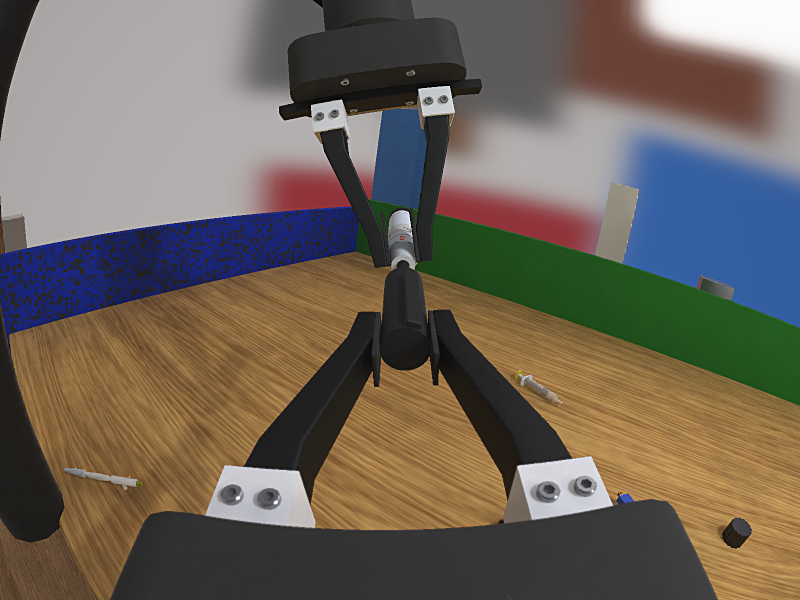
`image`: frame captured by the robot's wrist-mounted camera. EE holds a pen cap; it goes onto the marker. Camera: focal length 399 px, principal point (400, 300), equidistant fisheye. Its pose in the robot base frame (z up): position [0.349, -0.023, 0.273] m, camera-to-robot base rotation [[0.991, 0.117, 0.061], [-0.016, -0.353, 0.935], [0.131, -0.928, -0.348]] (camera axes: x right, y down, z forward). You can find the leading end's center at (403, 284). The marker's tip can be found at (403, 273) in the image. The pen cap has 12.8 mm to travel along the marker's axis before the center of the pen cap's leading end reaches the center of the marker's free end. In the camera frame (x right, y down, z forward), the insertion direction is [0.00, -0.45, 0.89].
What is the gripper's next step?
It's lined up and straight, so slide it straight on.
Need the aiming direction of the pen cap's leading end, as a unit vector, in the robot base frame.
[0.00, 0.99, 0.10]
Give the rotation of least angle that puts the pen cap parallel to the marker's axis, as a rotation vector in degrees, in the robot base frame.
[0, 0, 0]
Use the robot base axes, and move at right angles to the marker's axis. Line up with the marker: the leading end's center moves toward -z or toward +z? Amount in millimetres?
0.0 mm
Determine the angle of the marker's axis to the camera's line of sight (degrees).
23°
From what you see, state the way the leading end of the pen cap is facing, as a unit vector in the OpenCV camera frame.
[0.00, -0.45, 0.89]
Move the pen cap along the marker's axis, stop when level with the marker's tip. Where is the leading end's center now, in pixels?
(403, 273)
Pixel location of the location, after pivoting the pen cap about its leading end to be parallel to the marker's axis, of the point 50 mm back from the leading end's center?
(405, 344)
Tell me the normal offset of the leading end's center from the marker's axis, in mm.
0.0 mm
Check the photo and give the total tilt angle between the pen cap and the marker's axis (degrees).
0°
